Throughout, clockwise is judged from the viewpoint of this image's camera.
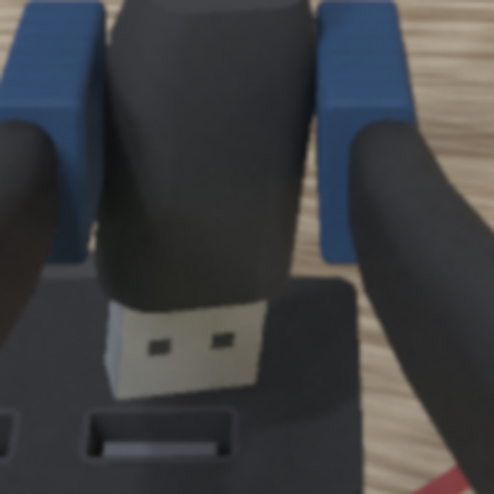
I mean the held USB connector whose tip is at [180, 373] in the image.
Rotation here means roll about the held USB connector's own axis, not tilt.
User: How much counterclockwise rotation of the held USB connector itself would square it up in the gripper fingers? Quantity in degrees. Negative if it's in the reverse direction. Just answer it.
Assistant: -14
